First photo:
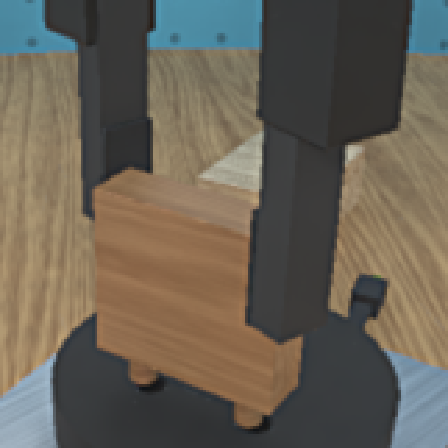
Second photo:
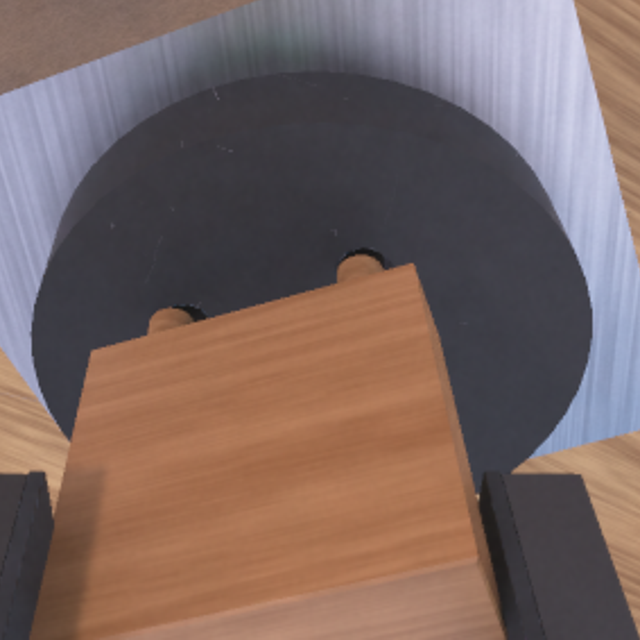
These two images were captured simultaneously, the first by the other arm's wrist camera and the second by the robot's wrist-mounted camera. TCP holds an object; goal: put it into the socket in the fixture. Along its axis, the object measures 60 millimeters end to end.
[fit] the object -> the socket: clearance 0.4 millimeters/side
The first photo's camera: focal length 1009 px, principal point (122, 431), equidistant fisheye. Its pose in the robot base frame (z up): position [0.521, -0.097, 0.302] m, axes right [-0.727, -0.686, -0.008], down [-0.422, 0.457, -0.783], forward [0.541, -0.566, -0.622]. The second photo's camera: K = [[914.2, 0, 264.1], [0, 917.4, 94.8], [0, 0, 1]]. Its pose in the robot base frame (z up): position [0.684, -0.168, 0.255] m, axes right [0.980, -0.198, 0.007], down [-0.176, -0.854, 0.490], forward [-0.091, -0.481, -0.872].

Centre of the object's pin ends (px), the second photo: (264, 297)

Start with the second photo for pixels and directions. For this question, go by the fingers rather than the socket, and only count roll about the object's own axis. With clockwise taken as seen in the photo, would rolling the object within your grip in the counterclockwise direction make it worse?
Yes

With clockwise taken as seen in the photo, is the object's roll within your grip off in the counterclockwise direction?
Yes

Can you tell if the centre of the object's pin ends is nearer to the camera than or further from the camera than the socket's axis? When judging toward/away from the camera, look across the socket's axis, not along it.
Nearer

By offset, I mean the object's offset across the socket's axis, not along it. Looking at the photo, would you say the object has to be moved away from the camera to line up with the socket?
Yes
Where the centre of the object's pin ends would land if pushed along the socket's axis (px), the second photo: (264, 281)

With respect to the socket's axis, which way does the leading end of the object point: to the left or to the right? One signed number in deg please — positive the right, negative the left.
0

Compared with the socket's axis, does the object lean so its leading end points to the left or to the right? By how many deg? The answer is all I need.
0°
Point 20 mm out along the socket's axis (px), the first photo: (204, 343)
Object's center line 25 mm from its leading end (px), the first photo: (197, 322)
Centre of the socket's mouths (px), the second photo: (272, 299)
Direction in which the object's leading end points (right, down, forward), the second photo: [0.00, -0.48, 0.88]
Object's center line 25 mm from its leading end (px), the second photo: (264, 410)
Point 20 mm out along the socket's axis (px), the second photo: (274, 384)
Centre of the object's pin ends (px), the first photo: (194, 397)

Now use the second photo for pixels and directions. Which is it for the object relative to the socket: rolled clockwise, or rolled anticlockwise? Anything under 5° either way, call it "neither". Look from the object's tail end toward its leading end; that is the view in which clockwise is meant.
neither

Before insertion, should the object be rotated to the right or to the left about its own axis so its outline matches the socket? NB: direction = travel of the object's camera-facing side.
Left
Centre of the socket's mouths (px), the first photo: (201, 401)
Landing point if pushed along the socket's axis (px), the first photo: (193, 409)

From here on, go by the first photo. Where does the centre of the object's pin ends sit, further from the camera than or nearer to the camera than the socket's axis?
Nearer

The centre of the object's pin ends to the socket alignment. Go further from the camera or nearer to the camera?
Further
